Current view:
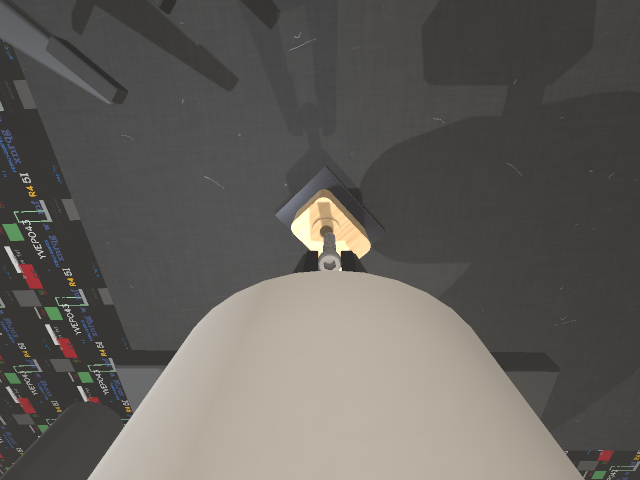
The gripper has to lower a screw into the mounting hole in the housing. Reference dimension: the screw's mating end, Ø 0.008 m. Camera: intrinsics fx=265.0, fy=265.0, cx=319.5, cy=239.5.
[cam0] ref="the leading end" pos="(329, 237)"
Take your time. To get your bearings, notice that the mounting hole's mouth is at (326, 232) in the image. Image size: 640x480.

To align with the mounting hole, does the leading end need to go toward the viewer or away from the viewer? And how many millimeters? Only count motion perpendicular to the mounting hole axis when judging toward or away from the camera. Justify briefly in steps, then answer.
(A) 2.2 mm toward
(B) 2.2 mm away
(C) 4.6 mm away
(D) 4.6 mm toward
Leading end at (329, 237), mounting hole at (326, 232)
Gap along the axis ≈ 4.2 mm
Pushed straight in, it lands at (329, 235)
Its miss has a component of 3.0 px away from the viewer
Scale that way ≈ 1.37 px/mm
Offset = 3.0 / 1.37 = 2.2 mm
Final answer: A
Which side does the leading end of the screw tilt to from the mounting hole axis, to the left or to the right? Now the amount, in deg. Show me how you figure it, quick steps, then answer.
Leading end at (329, 237)
30 mm back along its center line: (329, 255)
If it were straight, that would be at (329, 255)
The difference has a component of 0.0 px to the right
At about 1.76 px/mm, that's 0.0 / 1.76 = 0.0 mm
Its tail end leans asin(0.0 / 30) = 0° that way
Final answer: 0 deg
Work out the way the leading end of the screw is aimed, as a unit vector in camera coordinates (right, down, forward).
[0.03, -0.36, 0.93]
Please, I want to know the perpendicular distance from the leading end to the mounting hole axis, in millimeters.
3.0 mm
